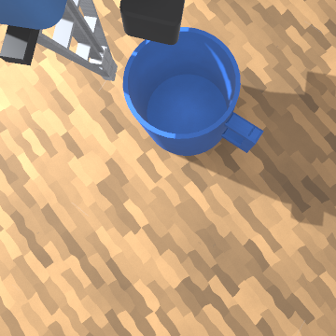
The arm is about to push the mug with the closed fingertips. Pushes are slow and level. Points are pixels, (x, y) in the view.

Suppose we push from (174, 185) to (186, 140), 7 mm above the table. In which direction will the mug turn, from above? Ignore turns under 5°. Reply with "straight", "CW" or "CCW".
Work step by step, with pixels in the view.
In the view, it goes mostly up.
The center of mass is at (190, 105). Projected to the push's height, it's at (191, 114).
The push's line passes through the center of mass.
Pushing up, through the center of mass, slides it with almost no turn.
Answer: straight
